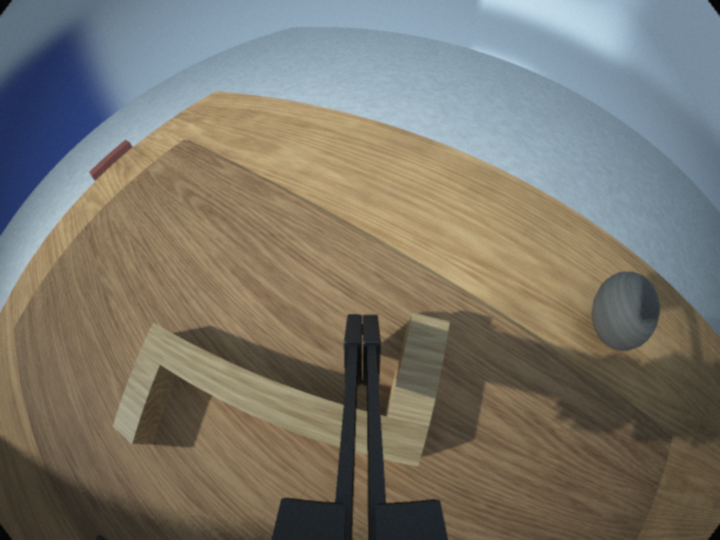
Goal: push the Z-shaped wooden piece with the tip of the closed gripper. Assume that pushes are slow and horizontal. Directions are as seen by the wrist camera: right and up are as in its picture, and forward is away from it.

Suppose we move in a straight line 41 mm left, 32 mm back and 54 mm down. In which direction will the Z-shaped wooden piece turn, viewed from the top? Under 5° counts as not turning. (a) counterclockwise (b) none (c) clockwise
c

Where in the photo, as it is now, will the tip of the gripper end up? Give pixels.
[274, 455]

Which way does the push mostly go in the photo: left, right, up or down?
down

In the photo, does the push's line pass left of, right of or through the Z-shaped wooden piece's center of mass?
Right of it
